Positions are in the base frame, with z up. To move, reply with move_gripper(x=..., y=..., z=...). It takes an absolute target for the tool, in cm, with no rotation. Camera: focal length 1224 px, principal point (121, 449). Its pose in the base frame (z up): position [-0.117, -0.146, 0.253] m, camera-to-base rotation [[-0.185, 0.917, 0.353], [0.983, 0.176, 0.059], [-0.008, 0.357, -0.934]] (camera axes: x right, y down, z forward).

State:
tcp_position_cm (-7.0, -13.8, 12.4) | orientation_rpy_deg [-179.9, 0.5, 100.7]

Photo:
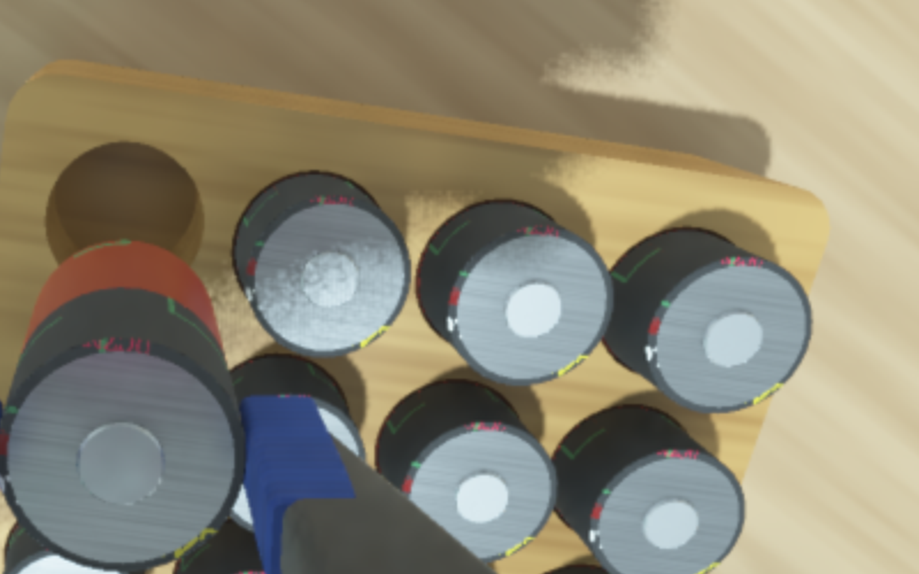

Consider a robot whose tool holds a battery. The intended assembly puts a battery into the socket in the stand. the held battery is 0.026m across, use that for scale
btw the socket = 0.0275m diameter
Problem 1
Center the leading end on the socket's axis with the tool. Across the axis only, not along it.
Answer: move_gripper(x=-7.7, y=-13.9, z=12.4)
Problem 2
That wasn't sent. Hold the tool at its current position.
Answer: move_gripper(x=-7.0, y=-13.8, z=12.4)
